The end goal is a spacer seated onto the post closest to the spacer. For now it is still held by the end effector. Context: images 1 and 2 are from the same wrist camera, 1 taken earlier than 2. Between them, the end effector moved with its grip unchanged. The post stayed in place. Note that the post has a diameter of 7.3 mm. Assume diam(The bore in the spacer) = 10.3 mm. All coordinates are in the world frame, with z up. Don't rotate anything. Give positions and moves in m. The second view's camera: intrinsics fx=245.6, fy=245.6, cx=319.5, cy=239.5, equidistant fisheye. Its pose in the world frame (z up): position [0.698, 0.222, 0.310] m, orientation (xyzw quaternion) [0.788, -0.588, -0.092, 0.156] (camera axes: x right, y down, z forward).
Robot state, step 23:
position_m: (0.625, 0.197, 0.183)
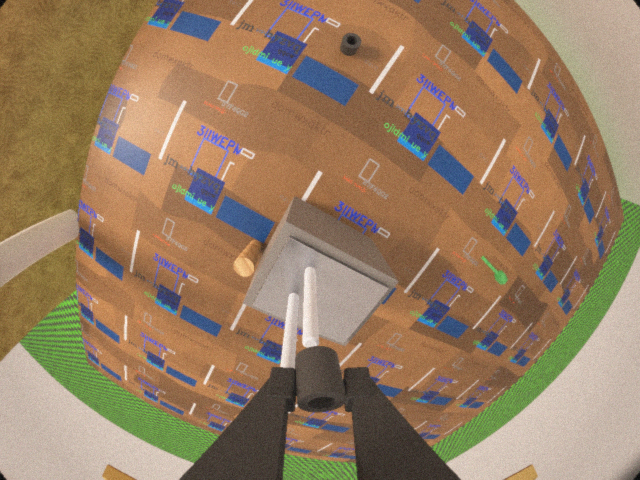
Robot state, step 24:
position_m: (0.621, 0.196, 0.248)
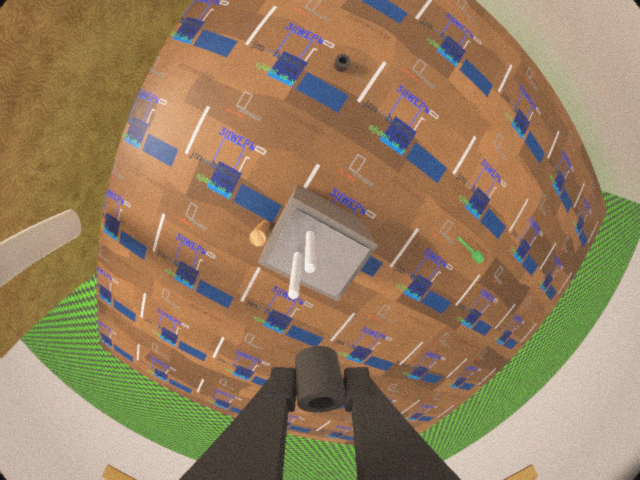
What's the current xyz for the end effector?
(0.621, 0.196, 0.248)

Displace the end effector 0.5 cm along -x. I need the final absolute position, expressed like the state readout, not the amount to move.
(0.616, 0.196, 0.248)

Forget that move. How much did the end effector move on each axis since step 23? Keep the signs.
(-0.004, -0.001, 0.065)
